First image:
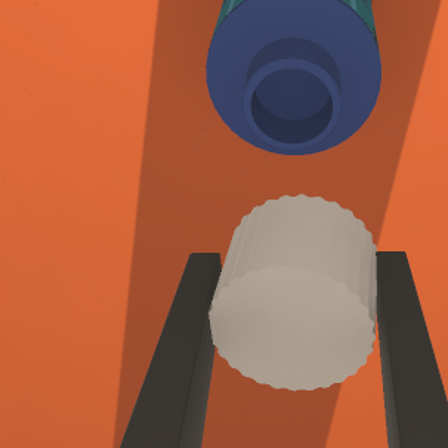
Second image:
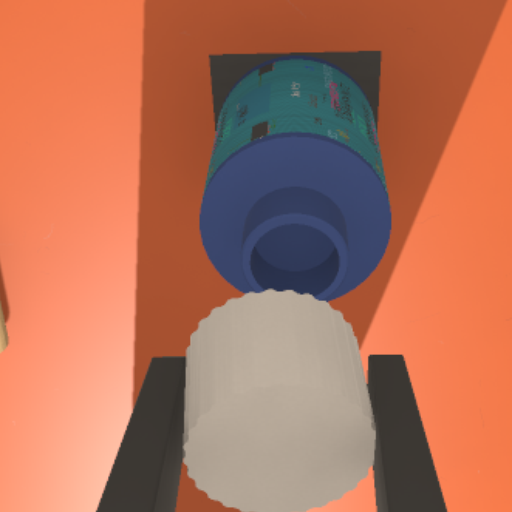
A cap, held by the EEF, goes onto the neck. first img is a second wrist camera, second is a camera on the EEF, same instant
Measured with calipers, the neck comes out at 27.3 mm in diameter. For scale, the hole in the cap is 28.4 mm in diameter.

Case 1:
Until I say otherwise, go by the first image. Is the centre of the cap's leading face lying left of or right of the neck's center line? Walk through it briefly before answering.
Leading end at (303, 257), neck at (291, 107)
Gap along the axis ≈ 51.4 mm
Pushed straight on, it lands at (306, 141)
Its miss has a component of 16.1 px right
Scale that way ≈ 3.62 px/mm
Offset = 16.1 / 3.62 = 4.4 mm
Answer: Right
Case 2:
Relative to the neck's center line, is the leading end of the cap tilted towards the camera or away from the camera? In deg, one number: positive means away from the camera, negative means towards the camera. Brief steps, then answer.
If it were straight, the cap would be seen about 39° from end-on
It's seen about 37° from end-on
Its tail end leans 39 - 37 = 2° towards the camera, so its leading end points away from the camera
Answer: 2
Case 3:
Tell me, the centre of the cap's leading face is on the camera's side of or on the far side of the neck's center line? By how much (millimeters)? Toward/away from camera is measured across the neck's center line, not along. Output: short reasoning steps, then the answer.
The first image: leading end at (303, 257), neck at (291, 107)
The second image: leading end at (272, 358), neck at (294, 263)
Let g be the gap along the axis, d the offset away from the first image's camera, and s the offset to the right in the first image
s ≈ 4.5 mm
In the first image it looks 32.5 mm out along the axis: 0.46 g + 0.89 d - 0.02 s = 32.5
In the second image it looks 18.2 mm out along the axis: 0.53 g - 0.85 d - 0.04 s = 18.2
Solving: g = 51.1 mm, d = 10.2 mm
Answer: Far side, 10.2 mm
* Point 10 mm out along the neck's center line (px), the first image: (290, 125)
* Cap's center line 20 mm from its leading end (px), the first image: (293, 317)
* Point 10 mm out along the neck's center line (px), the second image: (294, 285)
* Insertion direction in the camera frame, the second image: [0.02, -0.64, 0.77]
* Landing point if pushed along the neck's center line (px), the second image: (278, 226)
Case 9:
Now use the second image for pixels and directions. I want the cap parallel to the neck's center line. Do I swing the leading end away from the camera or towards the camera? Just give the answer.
Away
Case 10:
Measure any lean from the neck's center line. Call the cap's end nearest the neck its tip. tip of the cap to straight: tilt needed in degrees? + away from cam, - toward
+2°
